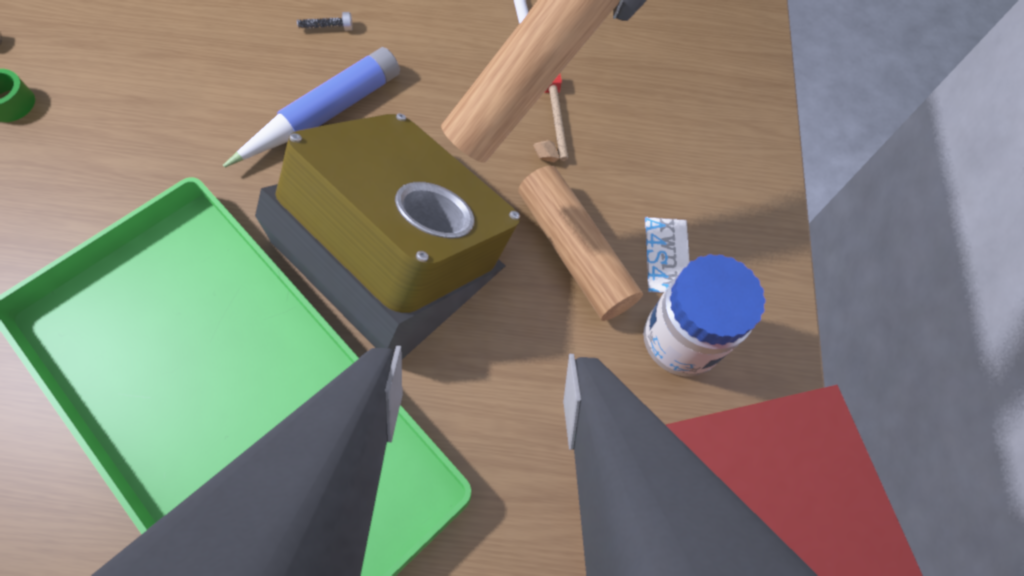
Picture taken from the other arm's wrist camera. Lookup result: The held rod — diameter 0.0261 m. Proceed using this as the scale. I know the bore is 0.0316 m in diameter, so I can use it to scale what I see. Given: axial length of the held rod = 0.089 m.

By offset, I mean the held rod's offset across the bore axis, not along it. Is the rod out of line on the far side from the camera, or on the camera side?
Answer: On the far side from the camera, 4.8 mm.
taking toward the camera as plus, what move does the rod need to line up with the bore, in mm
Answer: +4.8 mm
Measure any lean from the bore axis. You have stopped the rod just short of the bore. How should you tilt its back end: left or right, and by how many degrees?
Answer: Left, 14°
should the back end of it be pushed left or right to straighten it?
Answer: left
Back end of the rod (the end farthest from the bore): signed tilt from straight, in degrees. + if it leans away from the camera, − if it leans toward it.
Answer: 11°
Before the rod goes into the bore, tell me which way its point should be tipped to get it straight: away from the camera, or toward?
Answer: Away
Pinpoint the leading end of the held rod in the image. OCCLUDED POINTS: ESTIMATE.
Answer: x=464, y=142
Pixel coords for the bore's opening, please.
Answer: x=436, y=208
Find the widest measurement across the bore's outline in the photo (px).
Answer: 66 px
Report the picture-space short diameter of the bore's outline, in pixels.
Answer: 37 px
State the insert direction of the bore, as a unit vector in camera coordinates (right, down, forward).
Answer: [-0.41, 0.68, 0.61]
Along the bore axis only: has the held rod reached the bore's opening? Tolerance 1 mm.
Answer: no
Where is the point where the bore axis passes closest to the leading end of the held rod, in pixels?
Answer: x=462, y=147
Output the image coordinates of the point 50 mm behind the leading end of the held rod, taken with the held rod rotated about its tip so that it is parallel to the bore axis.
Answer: x=508, y=43
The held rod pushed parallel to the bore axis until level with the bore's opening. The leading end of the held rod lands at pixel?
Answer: x=438, y=202
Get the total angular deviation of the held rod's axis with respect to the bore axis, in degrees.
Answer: 18°
